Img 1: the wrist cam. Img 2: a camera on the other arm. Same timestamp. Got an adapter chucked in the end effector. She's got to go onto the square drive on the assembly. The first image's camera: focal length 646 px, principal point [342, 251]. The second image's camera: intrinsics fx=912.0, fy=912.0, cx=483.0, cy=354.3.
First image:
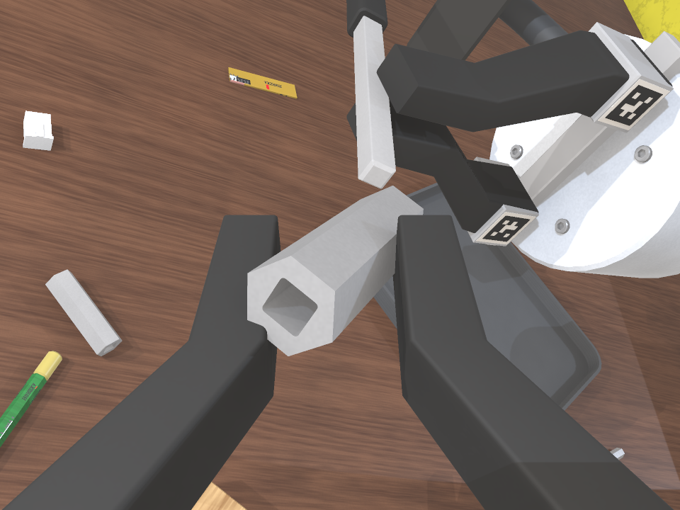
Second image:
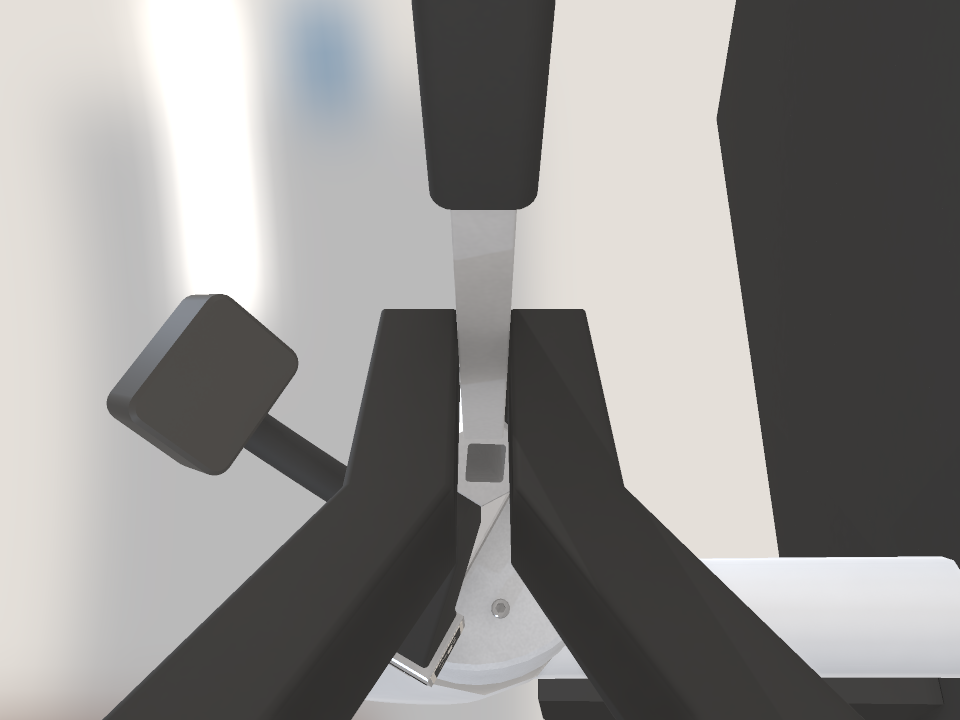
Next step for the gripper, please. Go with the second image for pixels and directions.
Tilt the adapter's back end 12° to the right and 33° toward the viewer, pivoting on its leading end. Shift the adapter 2.9 mm away from the viewer. Then guide it straight on.
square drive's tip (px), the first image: [377, 176]
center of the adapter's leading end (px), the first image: [390, 221]
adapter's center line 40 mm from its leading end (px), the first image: [313, 286]
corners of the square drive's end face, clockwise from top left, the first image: [373, 164], [393, 173], [381, 189], [360, 180]
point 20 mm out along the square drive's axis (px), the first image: [381, 241]
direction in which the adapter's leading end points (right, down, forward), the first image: [0.36, -0.29, 0.88]
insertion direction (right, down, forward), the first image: [0.00, -0.72, 0.69]
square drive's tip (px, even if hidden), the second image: [483, 421]
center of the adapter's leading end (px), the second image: [485, 463]
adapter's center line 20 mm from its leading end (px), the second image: [464, 436]
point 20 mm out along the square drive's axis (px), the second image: [483, 460]
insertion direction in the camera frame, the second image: [0.00, -0.42, -0.91]
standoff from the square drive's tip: 12.5 mm
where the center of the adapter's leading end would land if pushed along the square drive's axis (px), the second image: [485, 438]
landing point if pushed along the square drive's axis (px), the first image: [387, 182]

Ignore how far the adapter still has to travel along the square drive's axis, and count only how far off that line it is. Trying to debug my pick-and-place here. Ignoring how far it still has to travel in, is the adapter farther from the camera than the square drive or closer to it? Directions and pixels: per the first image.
Farther

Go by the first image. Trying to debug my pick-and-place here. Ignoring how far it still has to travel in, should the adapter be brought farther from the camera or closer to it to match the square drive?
Closer
